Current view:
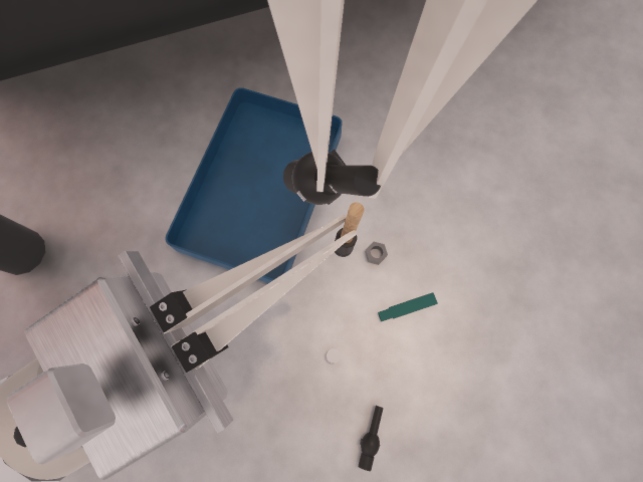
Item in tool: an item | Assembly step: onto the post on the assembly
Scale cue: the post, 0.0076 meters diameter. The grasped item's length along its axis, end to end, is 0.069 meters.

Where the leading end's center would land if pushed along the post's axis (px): [299, 189]

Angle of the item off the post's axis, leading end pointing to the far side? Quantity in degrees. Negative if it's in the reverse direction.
21.4

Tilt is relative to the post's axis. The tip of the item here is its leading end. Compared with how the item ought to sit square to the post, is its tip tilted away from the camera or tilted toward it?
Away from the camera
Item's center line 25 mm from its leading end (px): [318, 177]
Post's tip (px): [356, 209]

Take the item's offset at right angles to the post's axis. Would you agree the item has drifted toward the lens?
No
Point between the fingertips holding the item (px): [347, 179]
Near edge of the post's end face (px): [355, 216]
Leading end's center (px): [299, 176]
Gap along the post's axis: 15.6 mm
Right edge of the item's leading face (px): [314, 179]
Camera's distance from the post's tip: 20.4 cm
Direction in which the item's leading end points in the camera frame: [-0.35, -0.18, 0.92]

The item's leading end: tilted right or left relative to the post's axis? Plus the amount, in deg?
22.1° left

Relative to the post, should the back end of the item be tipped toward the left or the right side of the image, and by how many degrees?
Toward the left side, 22.1 degrees
